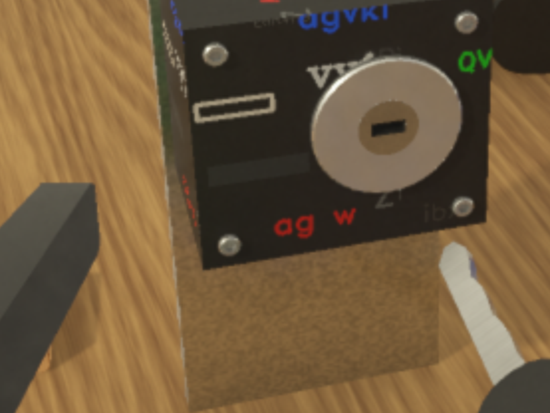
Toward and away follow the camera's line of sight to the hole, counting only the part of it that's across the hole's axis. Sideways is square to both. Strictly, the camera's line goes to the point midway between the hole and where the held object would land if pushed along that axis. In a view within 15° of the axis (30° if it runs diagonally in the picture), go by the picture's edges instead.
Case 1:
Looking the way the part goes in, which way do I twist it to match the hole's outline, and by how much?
Clockwise, 34°
